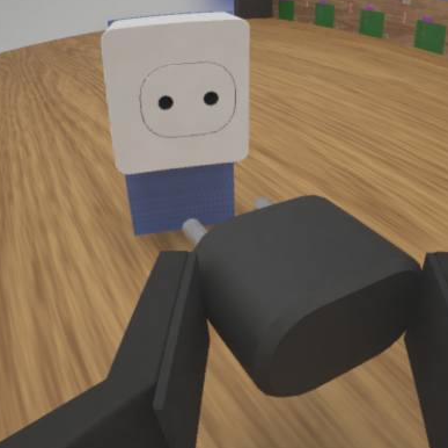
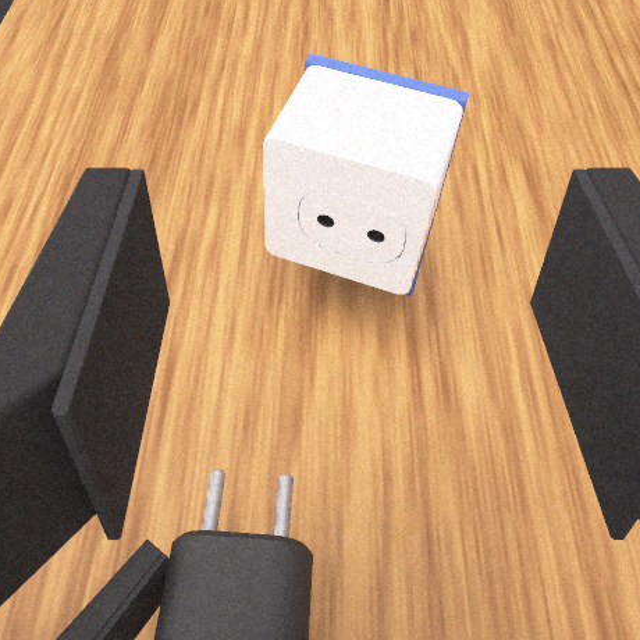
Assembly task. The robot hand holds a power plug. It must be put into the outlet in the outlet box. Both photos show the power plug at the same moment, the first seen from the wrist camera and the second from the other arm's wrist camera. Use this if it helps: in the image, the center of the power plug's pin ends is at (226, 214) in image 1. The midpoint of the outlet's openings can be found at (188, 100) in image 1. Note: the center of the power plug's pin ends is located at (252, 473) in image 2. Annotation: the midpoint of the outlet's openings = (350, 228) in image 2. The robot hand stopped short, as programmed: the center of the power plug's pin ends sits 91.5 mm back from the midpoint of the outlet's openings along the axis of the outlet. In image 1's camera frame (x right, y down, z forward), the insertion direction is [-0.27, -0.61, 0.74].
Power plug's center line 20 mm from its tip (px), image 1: (268, 254)
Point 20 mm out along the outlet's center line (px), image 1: (193, 113)
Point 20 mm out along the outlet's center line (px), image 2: (333, 270)
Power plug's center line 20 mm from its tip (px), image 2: (242, 550)
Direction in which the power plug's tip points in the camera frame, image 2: [0.07, -0.74, 0.66]
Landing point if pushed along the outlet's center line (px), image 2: (350, 236)
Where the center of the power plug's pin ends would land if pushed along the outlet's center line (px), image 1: (189, 110)
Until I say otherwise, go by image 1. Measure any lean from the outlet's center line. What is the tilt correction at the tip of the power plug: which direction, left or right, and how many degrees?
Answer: Right, 16°
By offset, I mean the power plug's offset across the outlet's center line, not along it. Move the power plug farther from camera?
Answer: No
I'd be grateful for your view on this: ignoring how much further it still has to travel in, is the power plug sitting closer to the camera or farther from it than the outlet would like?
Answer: farther
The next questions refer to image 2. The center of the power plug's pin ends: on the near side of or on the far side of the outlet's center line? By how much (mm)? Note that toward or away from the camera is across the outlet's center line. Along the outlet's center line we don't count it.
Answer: 4.2 mm to the far side
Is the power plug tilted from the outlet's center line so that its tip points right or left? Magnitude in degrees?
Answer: 16° left
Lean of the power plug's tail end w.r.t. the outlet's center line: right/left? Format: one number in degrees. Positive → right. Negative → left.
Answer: 16
